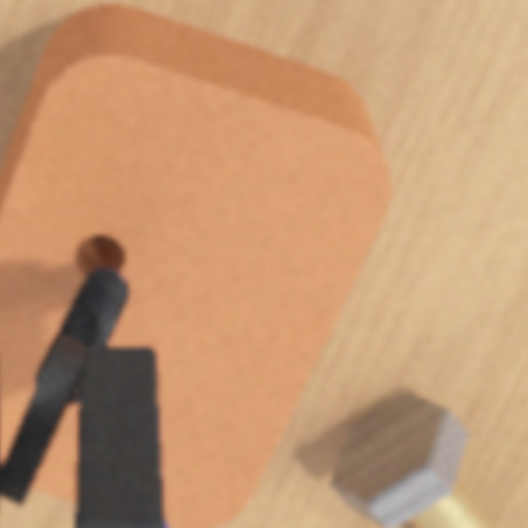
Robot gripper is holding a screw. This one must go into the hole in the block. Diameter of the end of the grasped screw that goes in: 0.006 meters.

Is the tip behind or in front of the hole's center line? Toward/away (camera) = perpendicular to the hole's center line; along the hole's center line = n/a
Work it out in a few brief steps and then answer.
Tip at (107,287), hole at (100,257)
Gap along the axis ≈ 3.6 mm
Pushed straight in, it lands at (107,271)
Its miss has a component of 14.2 px away from the viewer
Scale that way ≈ 7.25 px/mm
Offset = 14.2 / 7.25 = 2.0 mm
Answer: Behind
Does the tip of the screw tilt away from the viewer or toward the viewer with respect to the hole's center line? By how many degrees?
Toward, 2°
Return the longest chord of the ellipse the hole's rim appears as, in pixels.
52 px
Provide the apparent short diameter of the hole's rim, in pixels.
46 px
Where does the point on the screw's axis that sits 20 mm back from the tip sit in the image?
(58,387)
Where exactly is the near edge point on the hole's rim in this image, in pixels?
(100,234)
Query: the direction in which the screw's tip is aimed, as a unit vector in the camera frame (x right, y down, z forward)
[0.26, -0.36, 0.90]
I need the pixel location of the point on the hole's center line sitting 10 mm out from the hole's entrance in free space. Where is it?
(99,301)
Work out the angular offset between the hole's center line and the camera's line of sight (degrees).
30°
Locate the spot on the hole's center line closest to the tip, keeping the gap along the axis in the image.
(100,273)
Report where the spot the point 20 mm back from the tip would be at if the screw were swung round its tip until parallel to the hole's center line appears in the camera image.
(106,385)
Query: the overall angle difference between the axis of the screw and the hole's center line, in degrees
15°
